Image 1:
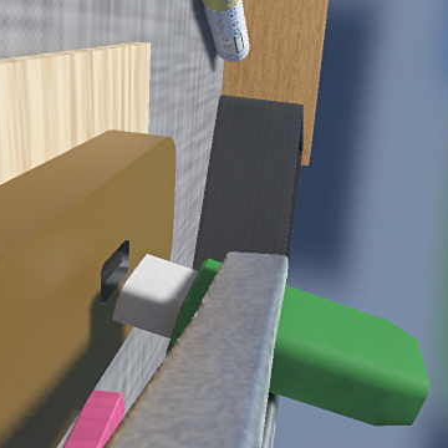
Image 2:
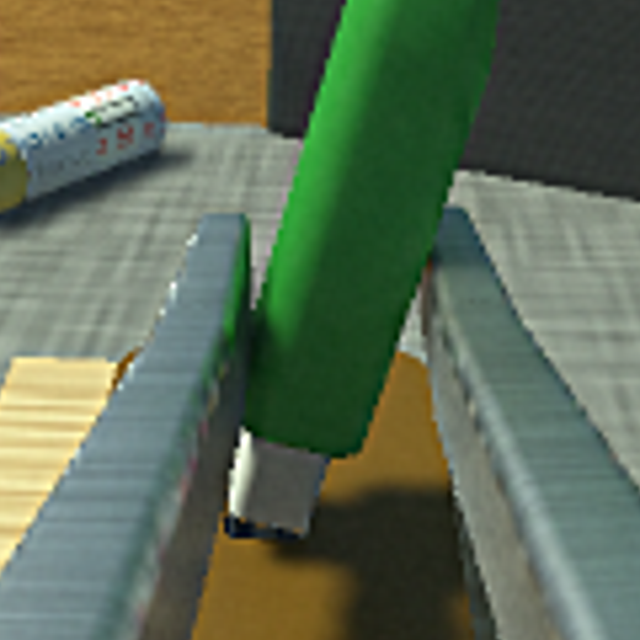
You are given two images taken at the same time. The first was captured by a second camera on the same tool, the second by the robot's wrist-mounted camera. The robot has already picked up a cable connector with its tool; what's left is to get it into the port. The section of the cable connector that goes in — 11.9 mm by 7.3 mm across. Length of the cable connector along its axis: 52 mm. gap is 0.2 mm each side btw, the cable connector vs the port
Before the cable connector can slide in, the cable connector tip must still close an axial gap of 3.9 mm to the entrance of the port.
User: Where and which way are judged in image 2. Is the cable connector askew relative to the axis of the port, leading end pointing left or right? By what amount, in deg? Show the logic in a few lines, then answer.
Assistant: Leading end at [269, 492]
30 mm back along its center line: [362, 199]
If it were straight, that would be at [275, 188]
The difference has a component of 87.9 px right
At about 11.94 px/mm, that's 87.9 / 11.94 = 7.4 mm
Its tail end leans asin(7.4 / 30) = 14° that way, so its leading end points left
So: Left, 14 deg
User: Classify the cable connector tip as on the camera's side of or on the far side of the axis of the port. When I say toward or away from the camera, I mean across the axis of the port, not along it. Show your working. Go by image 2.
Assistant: Image 2: leading end at [269, 492], port at [266, 504]
Image 1: leading end at [129, 284], port at [115, 269]
Let g be the gap along the axis, d the offset away from image 2's camera, and s the offset to the right in image 2
s ≈ 0.2 mm
In image 2 it looks 1.1 mm out along the axis: 0.84 g + 0.55 d = 1.1
In image 1 it looks 2.2 mm across the axis (down is positive): -0.52 d + 0.85 s = 2.2
Solving: g = 3.9 mm, d = -3.9 mm
So: Camera's side
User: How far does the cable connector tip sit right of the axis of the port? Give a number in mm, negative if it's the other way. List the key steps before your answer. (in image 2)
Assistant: Leading end at [269, 492], port at [266, 504]
Gap along the axis ≈ 3.9 mm
Pushed straight in, it lands at [268, 527]
Its miss has a component of 2.4 px right
Scale that way ≈ 10.63 px/mm
Offset = 2.4 / 10.63 = 0.2 mm
So: 0.2
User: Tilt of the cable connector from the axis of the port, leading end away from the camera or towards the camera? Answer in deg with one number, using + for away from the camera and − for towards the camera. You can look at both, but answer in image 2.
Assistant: 0
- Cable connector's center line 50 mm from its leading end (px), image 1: [402, 376]
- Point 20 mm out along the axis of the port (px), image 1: [229, 282]
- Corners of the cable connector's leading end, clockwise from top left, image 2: [234, 450], [307, 468], [307, 536], [227, 517]
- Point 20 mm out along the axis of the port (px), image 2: [270, 318]
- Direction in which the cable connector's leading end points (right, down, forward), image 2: [-0.28, 0.93, 0.24]
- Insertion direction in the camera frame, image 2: [-0.03, 0.96, 0.26]
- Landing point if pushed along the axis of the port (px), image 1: [106, 282]
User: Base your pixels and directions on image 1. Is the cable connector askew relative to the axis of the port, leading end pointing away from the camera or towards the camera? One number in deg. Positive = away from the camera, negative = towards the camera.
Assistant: -8
